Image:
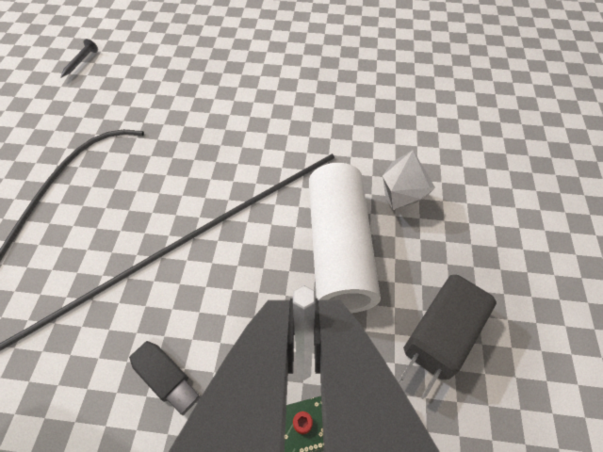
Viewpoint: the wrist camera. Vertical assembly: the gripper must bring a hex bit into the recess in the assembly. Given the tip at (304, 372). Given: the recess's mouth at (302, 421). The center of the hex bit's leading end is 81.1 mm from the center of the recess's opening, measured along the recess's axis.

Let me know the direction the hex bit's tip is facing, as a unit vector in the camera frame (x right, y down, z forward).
[0.00, 0.53, 0.85]

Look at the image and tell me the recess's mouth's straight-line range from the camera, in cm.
20.6 cm

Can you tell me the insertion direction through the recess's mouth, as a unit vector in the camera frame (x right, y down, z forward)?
[0.00, 0.53, 0.85]

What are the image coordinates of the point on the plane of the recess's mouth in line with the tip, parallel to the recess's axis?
(304, 416)

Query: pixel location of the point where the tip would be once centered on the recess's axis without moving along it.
(302, 380)

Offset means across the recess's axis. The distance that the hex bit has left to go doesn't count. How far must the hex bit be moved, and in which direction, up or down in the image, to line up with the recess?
2.1 mm down

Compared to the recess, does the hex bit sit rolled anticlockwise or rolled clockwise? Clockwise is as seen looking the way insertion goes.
Clockwise

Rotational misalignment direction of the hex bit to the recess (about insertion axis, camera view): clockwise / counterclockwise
clockwise

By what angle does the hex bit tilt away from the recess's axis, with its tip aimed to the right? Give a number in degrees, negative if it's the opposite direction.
0

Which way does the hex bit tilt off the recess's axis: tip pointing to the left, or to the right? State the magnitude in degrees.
0°

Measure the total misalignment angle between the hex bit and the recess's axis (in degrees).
0°
